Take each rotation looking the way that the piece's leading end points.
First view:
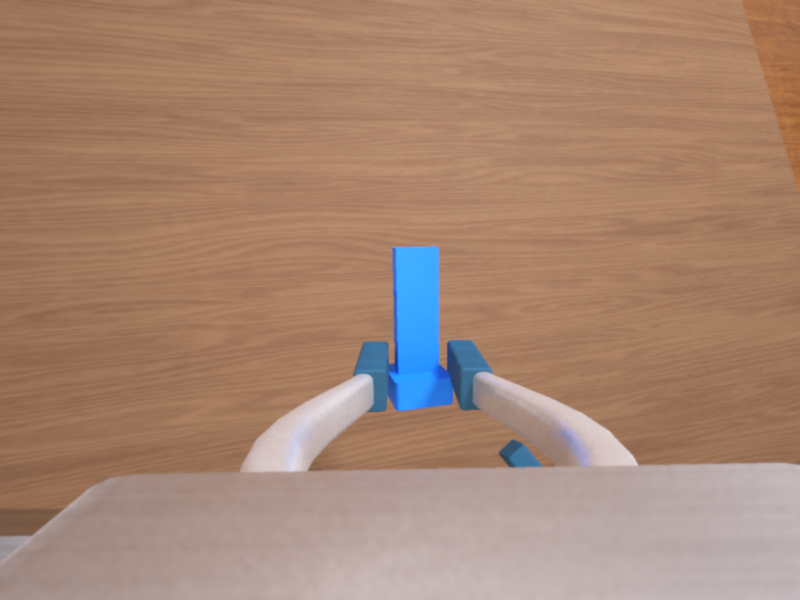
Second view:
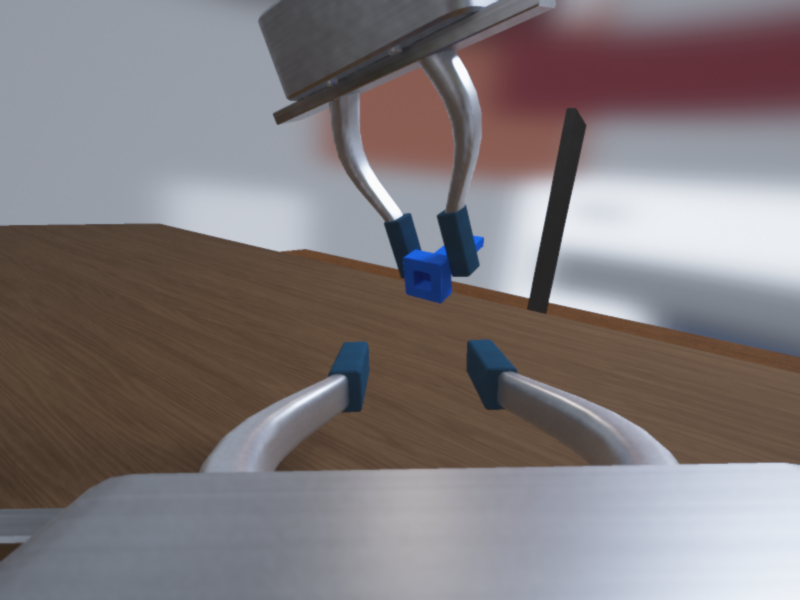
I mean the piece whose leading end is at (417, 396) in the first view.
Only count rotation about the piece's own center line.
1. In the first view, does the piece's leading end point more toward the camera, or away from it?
Away
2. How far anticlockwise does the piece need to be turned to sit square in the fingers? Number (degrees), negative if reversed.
-14
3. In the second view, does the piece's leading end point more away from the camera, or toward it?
Toward
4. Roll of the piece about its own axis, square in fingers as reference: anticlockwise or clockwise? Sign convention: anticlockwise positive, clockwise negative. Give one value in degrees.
14
